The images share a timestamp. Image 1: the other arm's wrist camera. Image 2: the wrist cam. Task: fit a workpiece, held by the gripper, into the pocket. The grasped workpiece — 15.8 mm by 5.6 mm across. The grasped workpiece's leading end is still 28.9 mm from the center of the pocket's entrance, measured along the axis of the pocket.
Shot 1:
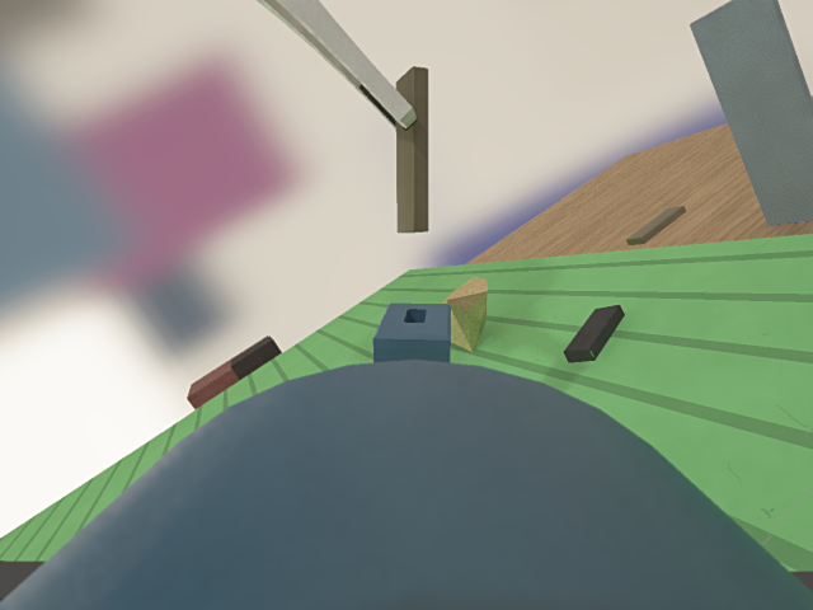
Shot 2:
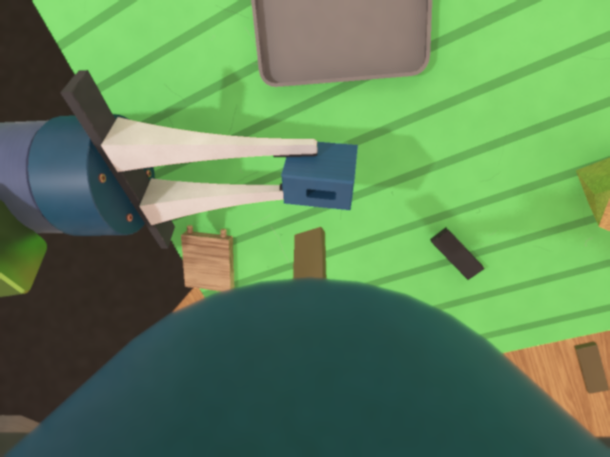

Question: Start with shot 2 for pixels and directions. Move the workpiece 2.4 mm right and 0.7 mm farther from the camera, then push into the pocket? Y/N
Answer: No. Swing the workpiece's tail end 8 degrees left, pivoting on its tip. Roll it 26 degrees clockwise, as seen from its tail end. Then make that move, and guide it straight in.

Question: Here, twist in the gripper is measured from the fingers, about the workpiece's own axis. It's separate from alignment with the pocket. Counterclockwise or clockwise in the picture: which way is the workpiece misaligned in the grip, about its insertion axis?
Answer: counterclockwise

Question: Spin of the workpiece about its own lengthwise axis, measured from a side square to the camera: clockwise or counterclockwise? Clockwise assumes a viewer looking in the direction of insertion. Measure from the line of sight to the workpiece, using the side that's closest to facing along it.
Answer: Counterclockwise

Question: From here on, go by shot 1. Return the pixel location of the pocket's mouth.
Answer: (415, 315)

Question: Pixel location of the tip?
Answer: (412, 232)

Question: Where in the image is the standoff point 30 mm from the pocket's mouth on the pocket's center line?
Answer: (415, 228)

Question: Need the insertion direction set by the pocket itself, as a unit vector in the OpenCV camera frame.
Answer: [0.01, 0.97, 0.25]

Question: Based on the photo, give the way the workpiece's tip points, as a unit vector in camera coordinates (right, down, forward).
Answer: [0.01, 0.99, 0.12]

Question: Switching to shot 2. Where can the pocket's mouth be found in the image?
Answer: (320, 194)

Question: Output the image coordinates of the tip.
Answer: (309, 233)

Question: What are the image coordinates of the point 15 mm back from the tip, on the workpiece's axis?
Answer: (309, 256)

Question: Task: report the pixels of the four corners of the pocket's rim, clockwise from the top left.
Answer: (305, 188), (336, 191), (335, 200), (305, 197)

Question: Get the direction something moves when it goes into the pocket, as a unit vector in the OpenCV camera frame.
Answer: [0.15, -0.77, 0.62]

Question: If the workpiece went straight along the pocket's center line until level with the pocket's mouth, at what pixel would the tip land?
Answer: (316, 193)

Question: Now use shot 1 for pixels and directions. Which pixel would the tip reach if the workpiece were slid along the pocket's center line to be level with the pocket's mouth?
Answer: (412, 317)

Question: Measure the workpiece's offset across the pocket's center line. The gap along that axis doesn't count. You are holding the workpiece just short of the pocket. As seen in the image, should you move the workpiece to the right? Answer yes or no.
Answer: Yes

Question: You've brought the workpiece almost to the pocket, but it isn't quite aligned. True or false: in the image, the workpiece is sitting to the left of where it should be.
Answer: True
